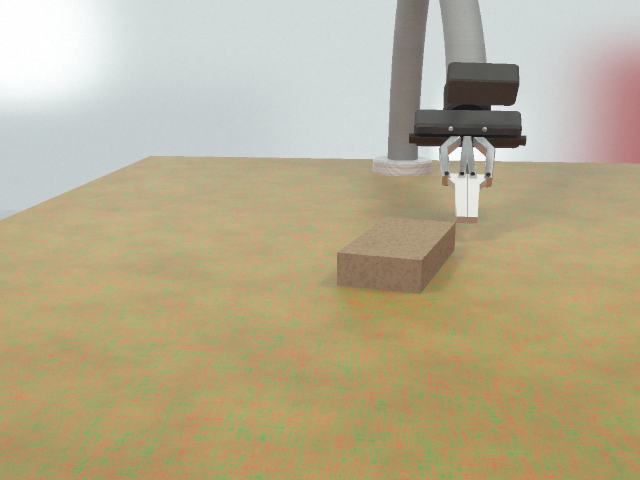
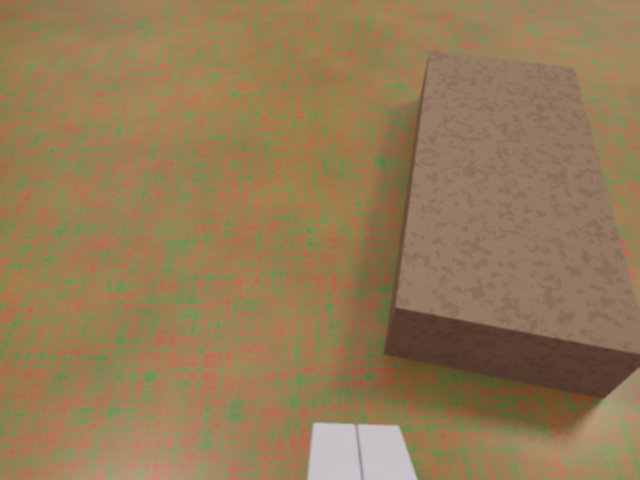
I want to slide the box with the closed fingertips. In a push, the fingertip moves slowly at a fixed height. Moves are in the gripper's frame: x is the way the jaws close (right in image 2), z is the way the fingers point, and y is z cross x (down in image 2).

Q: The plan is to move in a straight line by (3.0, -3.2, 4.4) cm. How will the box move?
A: It slides along with almost no turn.
